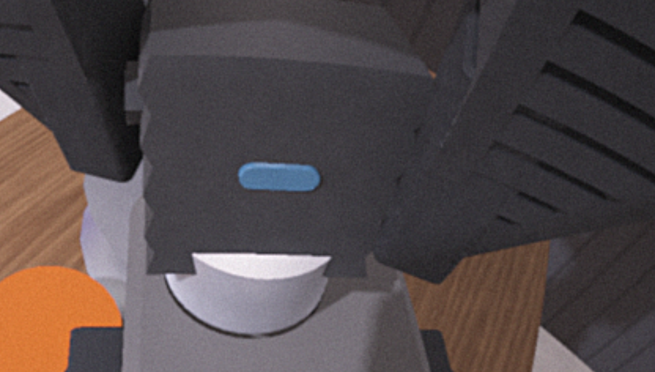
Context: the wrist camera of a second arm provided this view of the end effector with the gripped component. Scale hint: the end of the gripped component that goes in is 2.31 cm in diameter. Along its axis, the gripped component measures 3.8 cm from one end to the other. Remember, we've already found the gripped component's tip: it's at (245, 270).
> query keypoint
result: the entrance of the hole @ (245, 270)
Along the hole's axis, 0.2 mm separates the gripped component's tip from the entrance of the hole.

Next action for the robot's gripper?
It's lined up and straight, so slide it straight in.
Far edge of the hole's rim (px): (254, 215)
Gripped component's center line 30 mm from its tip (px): (274, 90)
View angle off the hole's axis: 41°
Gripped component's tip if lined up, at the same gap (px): (245, 270)
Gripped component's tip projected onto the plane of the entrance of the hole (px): (245, 270)
